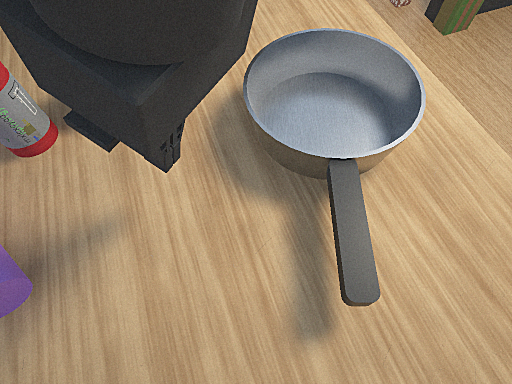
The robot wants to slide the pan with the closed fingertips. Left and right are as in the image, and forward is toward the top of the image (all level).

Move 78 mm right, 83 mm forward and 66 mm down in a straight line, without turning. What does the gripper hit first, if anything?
The pan
